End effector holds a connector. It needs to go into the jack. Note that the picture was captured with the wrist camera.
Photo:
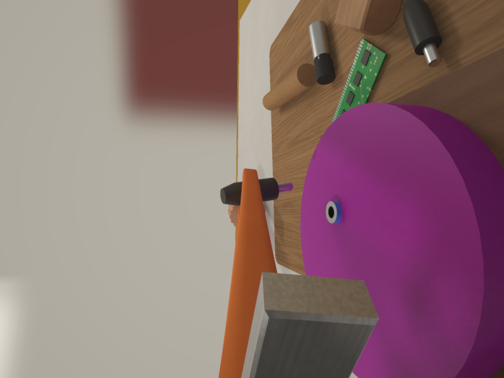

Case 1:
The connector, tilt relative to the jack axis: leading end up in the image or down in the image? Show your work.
Leading end at [291, 186]
30 mm back along its center line: [240, 193]
If it were straight, that would be at [237, 186]
The difference has a component of 7.4 px down in the image
At about 1.95 px/mm, that's 7.4 / 1.95 = 3.8 mm
Its rear end leans asin(3.8 / 30) = 7° that way, so its leading end points up in the image
So: Up

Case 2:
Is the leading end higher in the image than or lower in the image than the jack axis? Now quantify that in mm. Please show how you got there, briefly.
Leading end at [291, 186], jack at [331, 212]
Gap along the axis ≈ 11.2 mm
Pushed straight in, it lands at [310, 185]
Its miss has a component of 26.6 px up in the image
Scale that way ≈ 1.93 px/mm
Offset = 26.6 / 1.93 = 13.8 mm
So: Higher, 13.8 mm

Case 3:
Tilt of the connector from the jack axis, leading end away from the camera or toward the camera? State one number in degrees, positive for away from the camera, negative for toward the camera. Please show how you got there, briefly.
If it were straight, the connector would be seen about 68° from end-on
It's seen about 59° from end-on
Its rear end leans 68 - 59 = 9° toward the camera, so its leading end points away from the camera
So: 9

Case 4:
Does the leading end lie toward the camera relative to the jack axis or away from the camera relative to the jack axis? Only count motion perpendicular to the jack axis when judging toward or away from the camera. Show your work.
Leading end at [291, 186], jack at [331, 212]
Gap along the axis ≈ 11.2 mm
Pushed straight in, it lands at [310, 185]
Its miss has a component of 20.3 px away from the camera
Scale that way ≈ 0.9 px/mm
Offset = 20.3 / 0.9 = 22.6 mm
So: Away

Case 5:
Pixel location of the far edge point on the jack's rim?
[328, 212]

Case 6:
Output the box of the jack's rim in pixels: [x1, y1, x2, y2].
[328, 206, 334, 218]

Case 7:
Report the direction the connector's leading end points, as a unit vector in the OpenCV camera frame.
[0.90, -0.13, 0.41]

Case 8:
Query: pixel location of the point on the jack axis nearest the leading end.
[309, 212]
